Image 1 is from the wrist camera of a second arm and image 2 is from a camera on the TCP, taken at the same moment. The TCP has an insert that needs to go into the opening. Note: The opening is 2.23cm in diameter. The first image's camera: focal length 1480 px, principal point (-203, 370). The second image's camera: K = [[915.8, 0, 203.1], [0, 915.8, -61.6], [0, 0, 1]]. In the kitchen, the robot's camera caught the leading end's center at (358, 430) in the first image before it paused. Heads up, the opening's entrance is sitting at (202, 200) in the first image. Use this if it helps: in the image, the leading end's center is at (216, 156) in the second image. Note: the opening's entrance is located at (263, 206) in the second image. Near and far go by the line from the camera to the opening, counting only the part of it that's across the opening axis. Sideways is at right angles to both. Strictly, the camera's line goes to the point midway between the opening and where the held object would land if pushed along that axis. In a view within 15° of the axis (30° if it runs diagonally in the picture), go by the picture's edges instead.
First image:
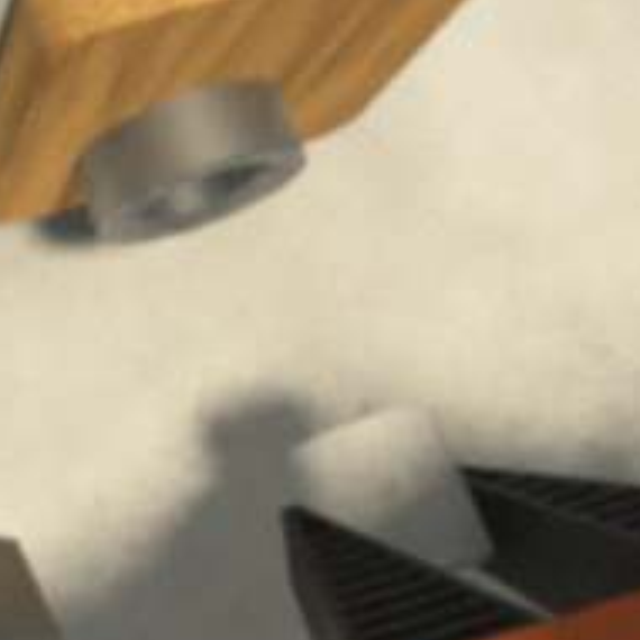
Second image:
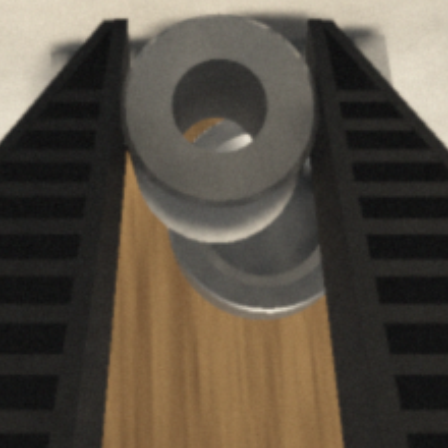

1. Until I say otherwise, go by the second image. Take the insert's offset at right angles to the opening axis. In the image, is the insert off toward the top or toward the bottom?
Bottom
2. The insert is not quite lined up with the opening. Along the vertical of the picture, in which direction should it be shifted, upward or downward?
Upward
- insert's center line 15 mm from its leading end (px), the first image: (397, 524)
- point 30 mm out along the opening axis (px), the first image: (269, 376)
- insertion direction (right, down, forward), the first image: [-0.28, -0.93, 0.24]
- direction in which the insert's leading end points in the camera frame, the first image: [-0.28, -0.92, 0.27]
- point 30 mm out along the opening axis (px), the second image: (276, 161)
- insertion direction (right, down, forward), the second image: [0.00, 0.48, 0.88]
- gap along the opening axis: 42 mm
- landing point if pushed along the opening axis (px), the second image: (212, 222)
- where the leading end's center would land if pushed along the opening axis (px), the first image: (259, 181)
